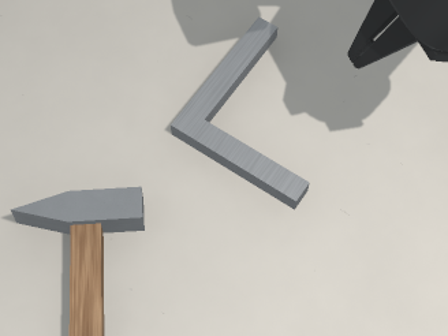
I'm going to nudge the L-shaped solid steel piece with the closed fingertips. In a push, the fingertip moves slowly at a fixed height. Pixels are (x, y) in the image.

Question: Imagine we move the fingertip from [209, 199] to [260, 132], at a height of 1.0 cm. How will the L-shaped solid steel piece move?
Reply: It slides, and turns counterclockwise by about 20° (seen from above).

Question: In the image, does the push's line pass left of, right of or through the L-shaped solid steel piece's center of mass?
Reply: Right of it

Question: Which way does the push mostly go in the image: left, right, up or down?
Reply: up
